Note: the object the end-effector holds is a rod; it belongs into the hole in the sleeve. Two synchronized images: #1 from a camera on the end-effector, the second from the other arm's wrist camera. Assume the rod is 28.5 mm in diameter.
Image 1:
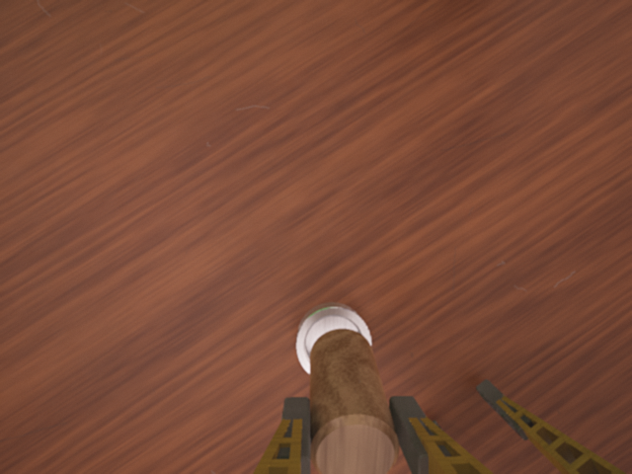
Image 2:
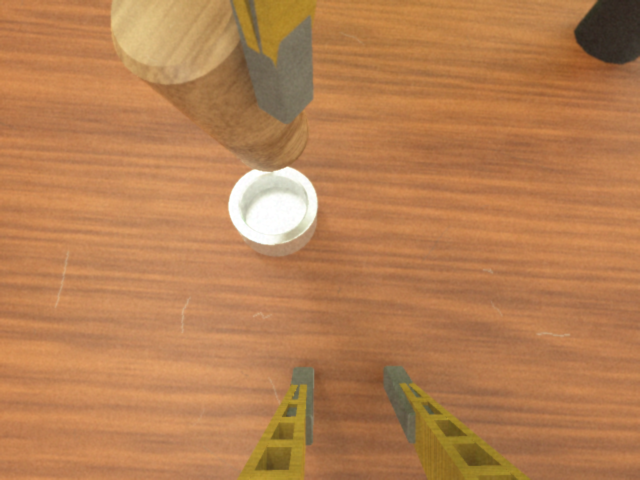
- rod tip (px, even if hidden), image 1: [341, 353]
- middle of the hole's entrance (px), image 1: [334, 345]
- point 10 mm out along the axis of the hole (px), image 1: [335, 350]
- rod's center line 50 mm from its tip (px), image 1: [353, 444]
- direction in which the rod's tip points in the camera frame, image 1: [-0.03, -0.28, 0.96]
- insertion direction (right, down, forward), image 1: [-0.03, 0.04, 1.00]
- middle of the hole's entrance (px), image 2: [273, 202]
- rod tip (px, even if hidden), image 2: [272, 135]
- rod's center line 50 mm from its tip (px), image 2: [187, 22]
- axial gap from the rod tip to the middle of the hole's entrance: 42.3 mm
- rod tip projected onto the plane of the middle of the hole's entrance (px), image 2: [282, 192]
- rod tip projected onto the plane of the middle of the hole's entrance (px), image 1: [334, 333]

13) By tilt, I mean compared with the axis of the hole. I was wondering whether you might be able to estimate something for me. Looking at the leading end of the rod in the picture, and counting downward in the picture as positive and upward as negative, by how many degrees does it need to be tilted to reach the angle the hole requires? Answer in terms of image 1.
+18°

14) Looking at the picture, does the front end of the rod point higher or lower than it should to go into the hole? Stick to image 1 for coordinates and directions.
higher

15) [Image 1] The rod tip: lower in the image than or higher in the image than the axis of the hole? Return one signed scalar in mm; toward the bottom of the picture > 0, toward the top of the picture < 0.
-7.0

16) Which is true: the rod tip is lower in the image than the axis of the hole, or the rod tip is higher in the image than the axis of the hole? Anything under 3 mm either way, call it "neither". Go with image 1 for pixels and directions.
higher

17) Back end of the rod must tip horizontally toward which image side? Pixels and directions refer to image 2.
Right

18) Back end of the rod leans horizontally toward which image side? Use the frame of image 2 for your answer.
Left
